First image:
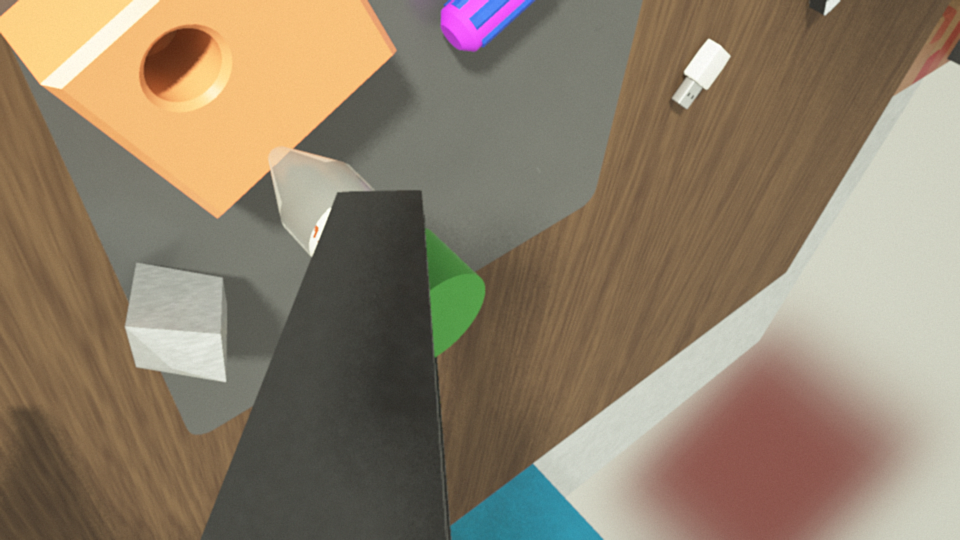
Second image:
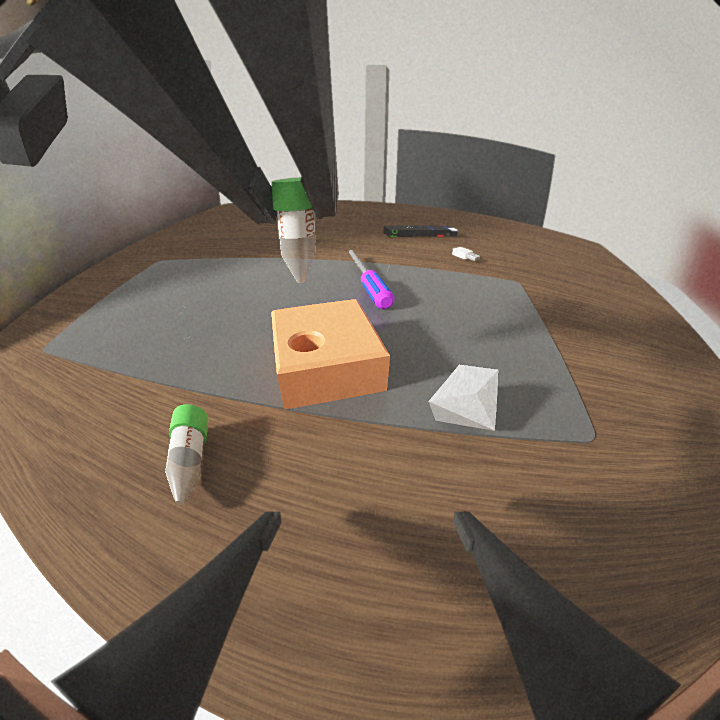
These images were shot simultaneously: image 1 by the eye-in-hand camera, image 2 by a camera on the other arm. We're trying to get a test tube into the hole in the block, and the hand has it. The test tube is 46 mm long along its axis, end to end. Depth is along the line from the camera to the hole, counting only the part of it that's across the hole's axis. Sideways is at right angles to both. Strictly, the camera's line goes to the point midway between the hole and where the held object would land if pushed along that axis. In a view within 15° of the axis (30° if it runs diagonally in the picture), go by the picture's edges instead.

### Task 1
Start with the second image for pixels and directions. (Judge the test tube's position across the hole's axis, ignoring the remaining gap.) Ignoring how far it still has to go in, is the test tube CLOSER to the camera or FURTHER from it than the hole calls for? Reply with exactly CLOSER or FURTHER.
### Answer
FURTHER

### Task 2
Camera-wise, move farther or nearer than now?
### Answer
Nearer

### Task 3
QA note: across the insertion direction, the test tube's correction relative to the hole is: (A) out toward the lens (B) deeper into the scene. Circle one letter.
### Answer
A
